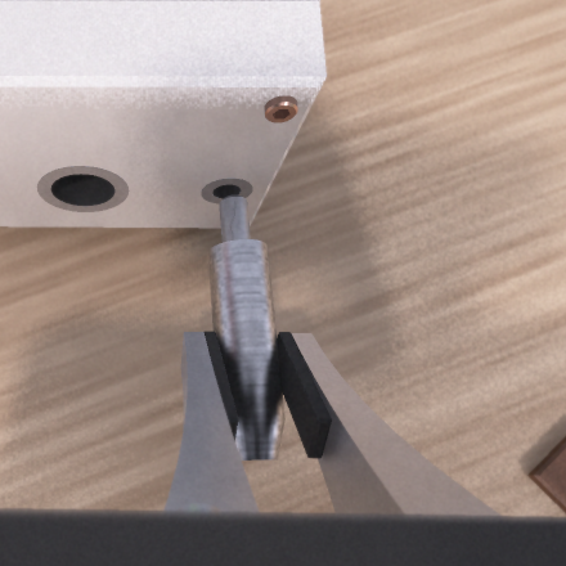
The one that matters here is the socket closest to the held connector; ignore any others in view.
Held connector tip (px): x=232, y=199
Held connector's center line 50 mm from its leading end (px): x=255, y=454
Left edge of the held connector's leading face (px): x=223, y=200
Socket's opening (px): x=226, y=191
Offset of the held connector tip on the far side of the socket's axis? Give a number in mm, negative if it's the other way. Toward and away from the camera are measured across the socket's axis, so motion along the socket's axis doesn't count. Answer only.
-3.4
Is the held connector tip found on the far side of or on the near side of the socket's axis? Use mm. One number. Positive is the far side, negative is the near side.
-3.4
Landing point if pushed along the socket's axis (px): x=231, y=182
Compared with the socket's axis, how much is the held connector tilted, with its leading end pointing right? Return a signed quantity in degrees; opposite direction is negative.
-2
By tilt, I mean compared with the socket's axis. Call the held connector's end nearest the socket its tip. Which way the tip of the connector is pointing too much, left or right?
It points too much to the left.
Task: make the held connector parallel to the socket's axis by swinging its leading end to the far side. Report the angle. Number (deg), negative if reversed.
2
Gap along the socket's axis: 3.6 mm
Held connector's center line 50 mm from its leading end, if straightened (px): x=244, y=454
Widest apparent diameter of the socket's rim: 28 px
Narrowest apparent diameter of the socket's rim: 14 px
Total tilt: 3°
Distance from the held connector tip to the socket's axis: 3.5 mm
